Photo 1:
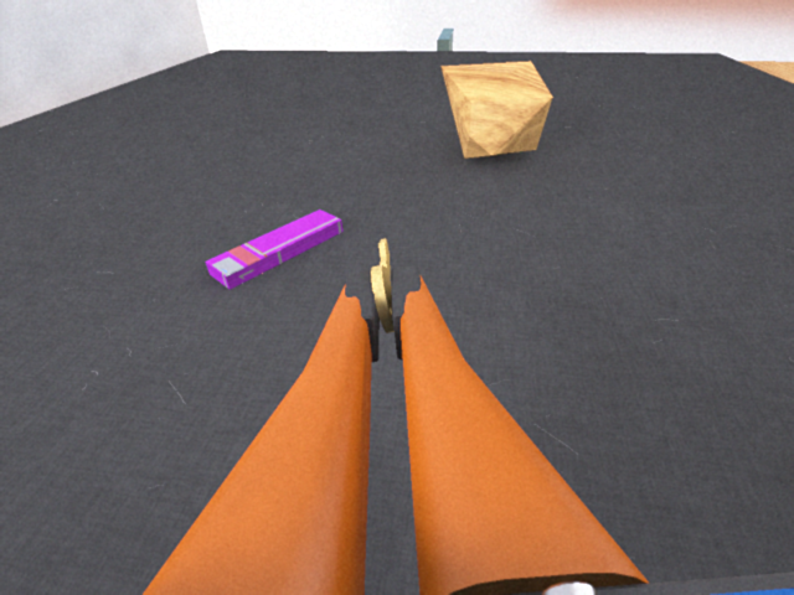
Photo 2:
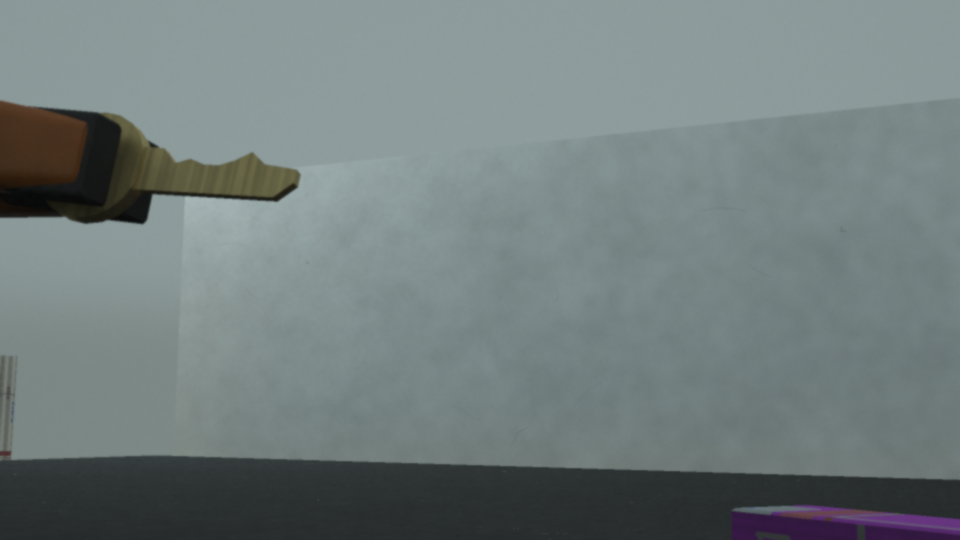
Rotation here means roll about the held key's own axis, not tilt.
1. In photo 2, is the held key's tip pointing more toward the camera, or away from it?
Toward

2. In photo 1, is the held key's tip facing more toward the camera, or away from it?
Away

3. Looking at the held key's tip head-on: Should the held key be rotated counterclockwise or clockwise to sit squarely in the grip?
Counterclockwise
